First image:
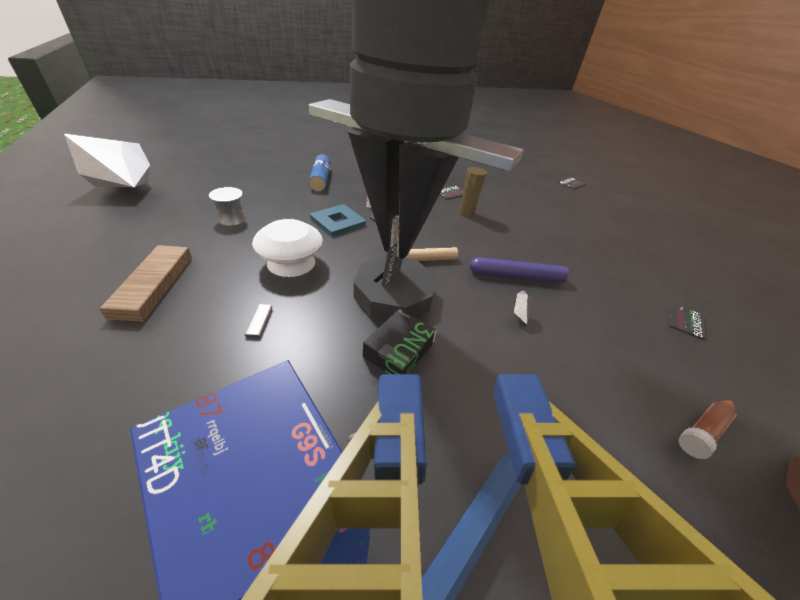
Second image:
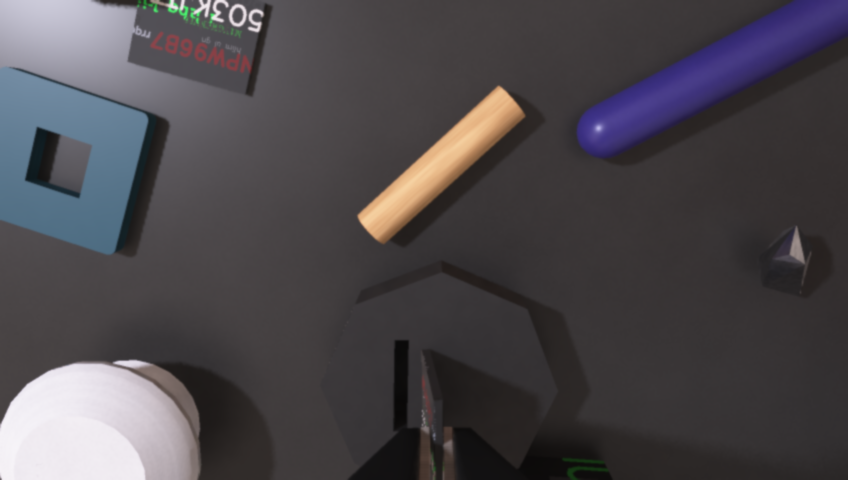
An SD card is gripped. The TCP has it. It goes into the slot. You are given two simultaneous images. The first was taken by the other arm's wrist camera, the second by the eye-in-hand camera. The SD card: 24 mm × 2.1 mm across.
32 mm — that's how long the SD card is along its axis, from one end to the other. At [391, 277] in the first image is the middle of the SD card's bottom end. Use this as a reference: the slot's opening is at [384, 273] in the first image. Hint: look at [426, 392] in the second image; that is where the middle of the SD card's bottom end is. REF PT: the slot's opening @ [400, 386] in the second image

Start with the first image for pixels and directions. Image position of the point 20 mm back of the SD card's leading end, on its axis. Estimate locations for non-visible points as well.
[395, 256]
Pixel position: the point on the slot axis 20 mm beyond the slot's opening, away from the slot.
[386, 251]
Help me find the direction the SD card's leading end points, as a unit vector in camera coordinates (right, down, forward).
[-0.17, 0.70, 0.69]
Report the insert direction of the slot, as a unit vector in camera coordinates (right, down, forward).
[-0.09, 0.74, 0.66]
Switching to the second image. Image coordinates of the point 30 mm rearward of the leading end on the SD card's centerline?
[438, 447]
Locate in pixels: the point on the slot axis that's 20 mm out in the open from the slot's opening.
[396, 420]
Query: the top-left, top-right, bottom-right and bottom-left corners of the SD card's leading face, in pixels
[421, 349], [429, 348], [430, 434], [422, 434]
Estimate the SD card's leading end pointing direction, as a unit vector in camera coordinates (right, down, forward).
[-0.08, -0.18, 0.98]
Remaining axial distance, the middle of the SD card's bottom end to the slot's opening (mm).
0.3 mm
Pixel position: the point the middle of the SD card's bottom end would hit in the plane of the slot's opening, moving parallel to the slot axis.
[426, 391]
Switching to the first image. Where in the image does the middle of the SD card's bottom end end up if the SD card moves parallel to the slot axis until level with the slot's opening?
[391, 277]
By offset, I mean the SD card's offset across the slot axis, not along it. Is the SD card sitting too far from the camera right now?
No
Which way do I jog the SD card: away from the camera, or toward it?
away
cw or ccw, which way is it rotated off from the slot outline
ccw
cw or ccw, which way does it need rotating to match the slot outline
cw
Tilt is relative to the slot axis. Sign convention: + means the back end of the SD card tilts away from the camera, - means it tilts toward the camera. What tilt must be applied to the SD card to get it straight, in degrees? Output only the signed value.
+3
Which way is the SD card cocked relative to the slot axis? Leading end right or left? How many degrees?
left, 5°
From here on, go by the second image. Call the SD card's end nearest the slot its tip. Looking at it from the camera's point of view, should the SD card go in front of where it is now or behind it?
front
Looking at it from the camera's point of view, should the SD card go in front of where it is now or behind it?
front
